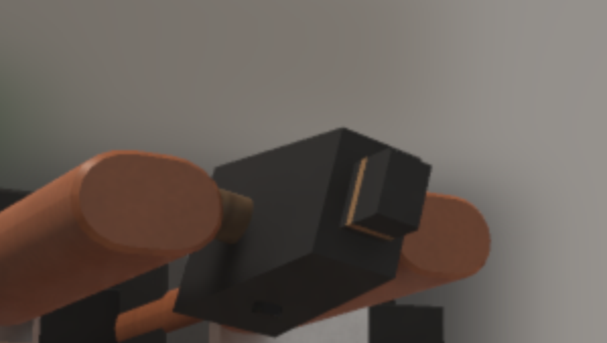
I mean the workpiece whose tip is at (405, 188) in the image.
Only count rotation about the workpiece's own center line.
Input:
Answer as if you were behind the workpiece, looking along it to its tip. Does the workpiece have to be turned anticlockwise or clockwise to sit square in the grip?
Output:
Clockwise
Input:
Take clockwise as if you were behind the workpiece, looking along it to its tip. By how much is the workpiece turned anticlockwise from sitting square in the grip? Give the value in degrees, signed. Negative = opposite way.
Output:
+13
